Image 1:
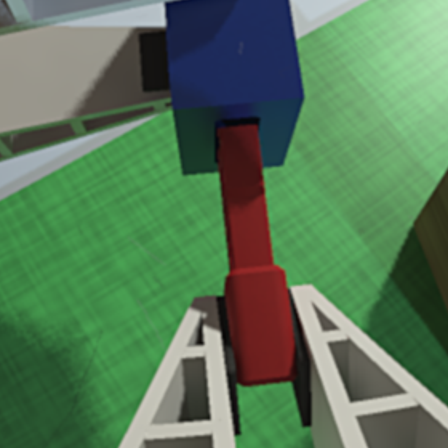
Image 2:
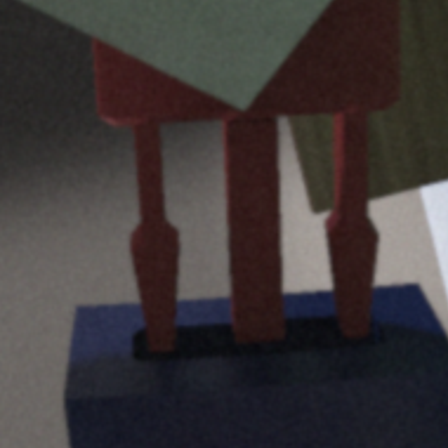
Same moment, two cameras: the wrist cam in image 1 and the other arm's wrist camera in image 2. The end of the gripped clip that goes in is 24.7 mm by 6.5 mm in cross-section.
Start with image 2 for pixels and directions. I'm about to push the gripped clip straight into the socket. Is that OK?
Yes. It's lined up and straight, so slide it straight in.
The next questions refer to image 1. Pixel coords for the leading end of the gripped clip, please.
[236, 146]
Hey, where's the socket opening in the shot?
[235, 142]
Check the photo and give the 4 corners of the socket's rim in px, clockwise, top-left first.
[214, 119], [261, 115], [253, 160], [214, 164]
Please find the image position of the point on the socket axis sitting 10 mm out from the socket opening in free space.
[241, 195]
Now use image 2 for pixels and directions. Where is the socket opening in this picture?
[257, 337]
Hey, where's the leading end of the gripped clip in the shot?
[257, 330]
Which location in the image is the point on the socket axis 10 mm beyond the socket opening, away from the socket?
[254, 248]
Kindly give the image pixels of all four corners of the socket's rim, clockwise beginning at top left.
[132, 328], [373, 311], [388, 344], [131, 363]
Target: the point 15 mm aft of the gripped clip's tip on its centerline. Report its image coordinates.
[252, 194]
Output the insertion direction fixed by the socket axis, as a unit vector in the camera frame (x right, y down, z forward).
[0.03, 0.96, 0.27]
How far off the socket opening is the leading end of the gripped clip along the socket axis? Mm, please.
0.8 mm
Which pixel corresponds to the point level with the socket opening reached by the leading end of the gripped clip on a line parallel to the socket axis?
[257, 337]
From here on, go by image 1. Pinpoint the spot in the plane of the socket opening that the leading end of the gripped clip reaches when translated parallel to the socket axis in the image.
[235, 142]
